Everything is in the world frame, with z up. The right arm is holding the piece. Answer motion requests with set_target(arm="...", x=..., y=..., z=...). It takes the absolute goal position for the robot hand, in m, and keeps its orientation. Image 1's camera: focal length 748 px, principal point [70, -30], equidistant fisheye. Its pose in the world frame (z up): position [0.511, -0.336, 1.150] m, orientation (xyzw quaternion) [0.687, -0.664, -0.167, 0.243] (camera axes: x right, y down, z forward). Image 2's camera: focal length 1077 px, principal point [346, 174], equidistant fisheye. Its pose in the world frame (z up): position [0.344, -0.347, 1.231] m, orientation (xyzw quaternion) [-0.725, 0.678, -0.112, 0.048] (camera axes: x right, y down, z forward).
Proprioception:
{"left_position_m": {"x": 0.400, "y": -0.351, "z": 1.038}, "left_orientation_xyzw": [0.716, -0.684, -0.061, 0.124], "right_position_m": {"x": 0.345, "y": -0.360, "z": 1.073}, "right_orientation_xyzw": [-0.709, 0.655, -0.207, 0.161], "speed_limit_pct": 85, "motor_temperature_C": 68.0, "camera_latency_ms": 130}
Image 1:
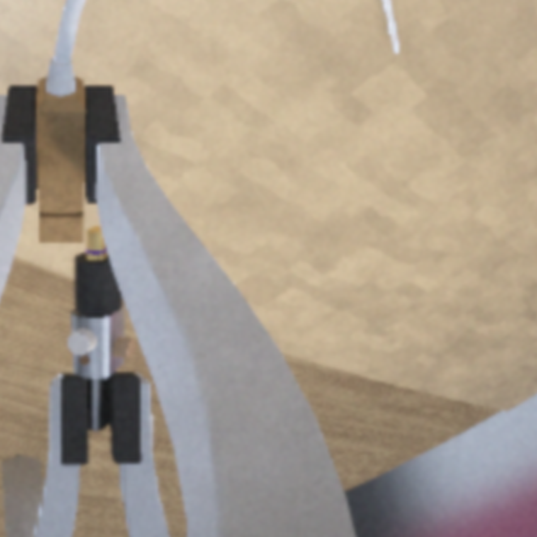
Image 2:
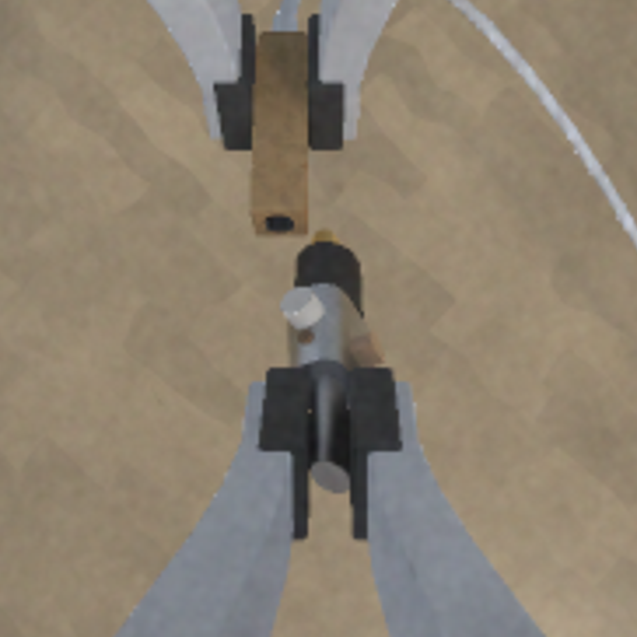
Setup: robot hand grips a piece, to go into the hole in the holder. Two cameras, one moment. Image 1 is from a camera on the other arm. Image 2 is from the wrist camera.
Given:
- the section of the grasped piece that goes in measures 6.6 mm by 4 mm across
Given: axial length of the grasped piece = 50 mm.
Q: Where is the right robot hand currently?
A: {"x": 0.345, "y": -0.360, "z": 1.073}
